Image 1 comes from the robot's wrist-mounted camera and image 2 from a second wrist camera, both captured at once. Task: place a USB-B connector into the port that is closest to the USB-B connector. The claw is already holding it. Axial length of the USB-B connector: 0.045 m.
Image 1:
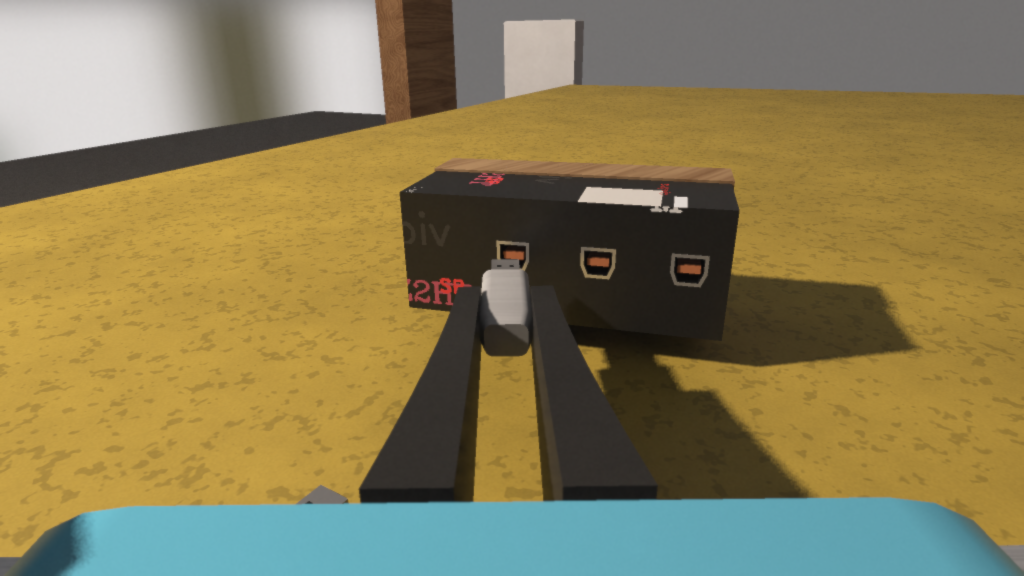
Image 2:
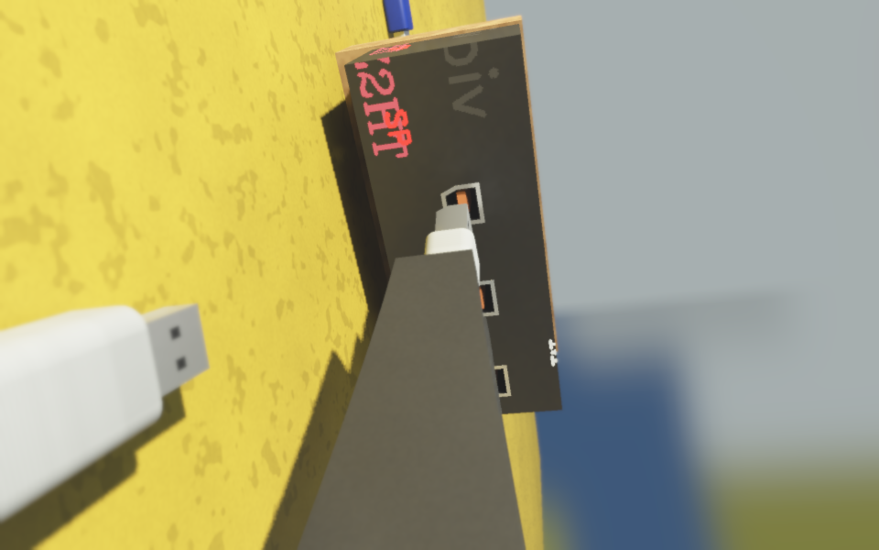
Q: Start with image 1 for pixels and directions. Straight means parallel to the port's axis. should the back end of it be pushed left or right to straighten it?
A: left

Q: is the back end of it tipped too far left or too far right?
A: right

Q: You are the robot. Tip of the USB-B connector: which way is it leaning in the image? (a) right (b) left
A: b

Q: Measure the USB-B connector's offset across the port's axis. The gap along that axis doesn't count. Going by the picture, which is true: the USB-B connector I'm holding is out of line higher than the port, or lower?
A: lower
